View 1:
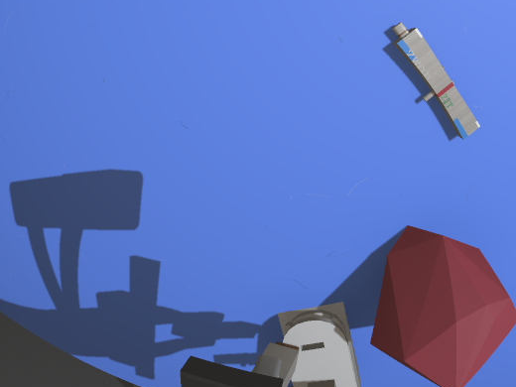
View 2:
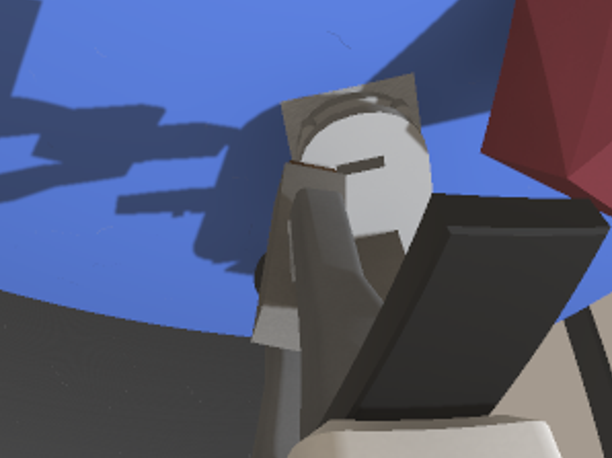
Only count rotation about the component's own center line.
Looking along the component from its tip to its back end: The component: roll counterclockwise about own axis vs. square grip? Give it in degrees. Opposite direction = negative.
-1

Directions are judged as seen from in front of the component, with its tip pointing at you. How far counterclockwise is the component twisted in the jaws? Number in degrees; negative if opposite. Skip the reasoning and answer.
-1
